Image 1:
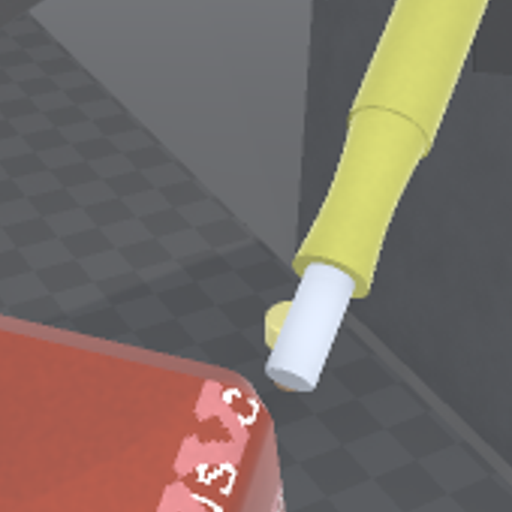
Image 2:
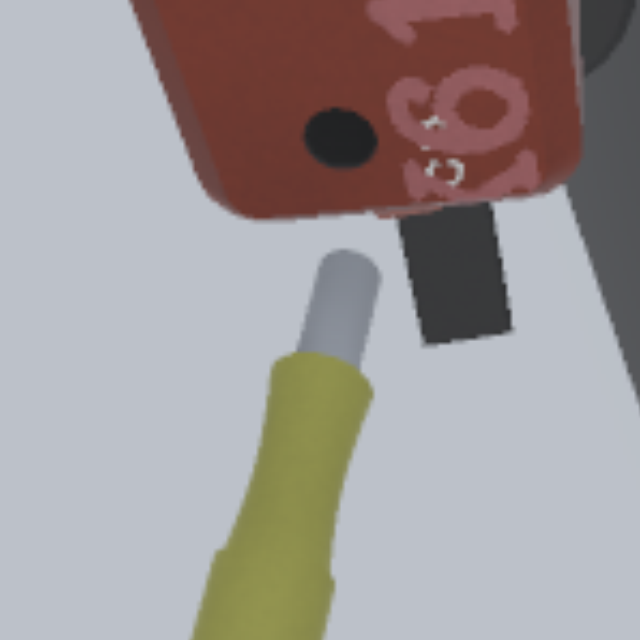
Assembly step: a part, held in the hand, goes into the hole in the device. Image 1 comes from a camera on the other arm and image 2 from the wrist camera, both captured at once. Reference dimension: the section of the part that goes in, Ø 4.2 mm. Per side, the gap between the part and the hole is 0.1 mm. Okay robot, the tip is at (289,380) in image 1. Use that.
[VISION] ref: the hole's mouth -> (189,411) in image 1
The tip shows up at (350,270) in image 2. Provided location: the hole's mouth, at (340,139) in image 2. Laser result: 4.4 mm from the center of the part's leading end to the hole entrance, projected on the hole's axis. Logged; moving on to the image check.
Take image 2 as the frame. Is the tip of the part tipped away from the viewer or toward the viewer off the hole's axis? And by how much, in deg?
8° toward

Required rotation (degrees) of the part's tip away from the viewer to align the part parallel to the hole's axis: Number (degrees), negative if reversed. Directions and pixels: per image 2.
8

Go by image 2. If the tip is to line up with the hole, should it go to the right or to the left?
Left

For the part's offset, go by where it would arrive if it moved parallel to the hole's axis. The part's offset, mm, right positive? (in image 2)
1.5 mm

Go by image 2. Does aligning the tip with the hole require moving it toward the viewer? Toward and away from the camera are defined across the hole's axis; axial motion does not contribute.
Yes

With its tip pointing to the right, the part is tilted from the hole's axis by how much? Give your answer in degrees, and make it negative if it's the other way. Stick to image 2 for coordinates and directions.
7

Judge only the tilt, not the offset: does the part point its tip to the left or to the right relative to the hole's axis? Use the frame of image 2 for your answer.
Right
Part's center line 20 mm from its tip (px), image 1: (374,169)
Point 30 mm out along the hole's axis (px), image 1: (295,127)
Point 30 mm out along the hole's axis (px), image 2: (299,508)
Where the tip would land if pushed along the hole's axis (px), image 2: (355,224)
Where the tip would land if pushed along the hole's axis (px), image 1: (272,428)

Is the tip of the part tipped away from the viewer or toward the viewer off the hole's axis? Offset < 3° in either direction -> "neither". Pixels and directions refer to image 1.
Away

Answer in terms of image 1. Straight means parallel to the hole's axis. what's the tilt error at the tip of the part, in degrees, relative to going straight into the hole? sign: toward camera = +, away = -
-10°
